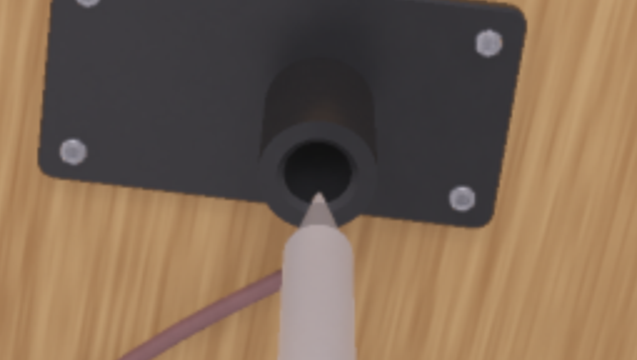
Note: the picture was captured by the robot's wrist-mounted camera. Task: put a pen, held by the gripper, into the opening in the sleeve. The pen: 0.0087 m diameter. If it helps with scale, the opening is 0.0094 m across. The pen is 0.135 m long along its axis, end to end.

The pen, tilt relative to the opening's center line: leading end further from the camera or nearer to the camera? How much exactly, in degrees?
0°
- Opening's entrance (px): (317, 176)
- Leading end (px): (318, 196)
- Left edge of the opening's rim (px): (283, 175)
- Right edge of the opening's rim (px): (351, 177)
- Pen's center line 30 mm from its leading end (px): (317, 309)
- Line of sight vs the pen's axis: 26°
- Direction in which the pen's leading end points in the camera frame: [0.00, -0.31, 0.95]
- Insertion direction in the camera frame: [0.00, -0.31, 0.95]
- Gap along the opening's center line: 6.3 mm
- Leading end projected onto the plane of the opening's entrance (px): (319, 176)
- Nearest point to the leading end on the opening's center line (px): (317, 196)
